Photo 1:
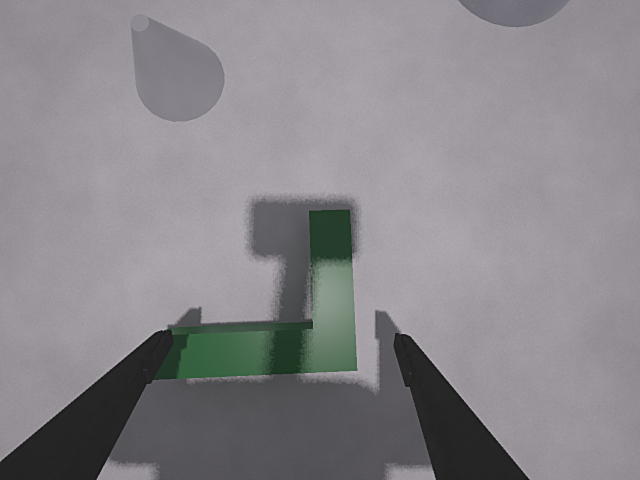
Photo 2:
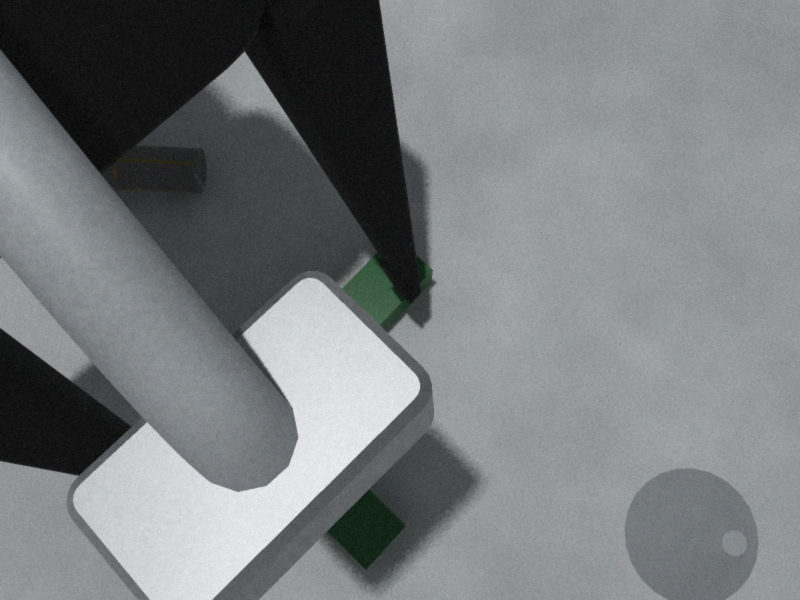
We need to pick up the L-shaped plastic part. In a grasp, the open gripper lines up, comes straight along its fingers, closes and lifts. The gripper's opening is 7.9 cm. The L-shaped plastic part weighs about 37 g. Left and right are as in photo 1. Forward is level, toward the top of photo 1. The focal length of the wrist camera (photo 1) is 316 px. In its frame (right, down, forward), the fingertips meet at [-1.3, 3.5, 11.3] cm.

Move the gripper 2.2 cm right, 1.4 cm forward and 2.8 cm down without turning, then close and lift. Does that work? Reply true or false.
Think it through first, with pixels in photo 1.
Open fingertips: [252, 291] and [427, 294]
Their height above the table: 0.7 cm
Way in: clear.
The fingers overlap it by 1.3 cm from their tips.
Width at the pads: 1.7 cm
Once gripped, the pads press on it head-on.
Weight: about 37 g
Center of mass: [285, 317]
The pads can hold that.
Answer: true
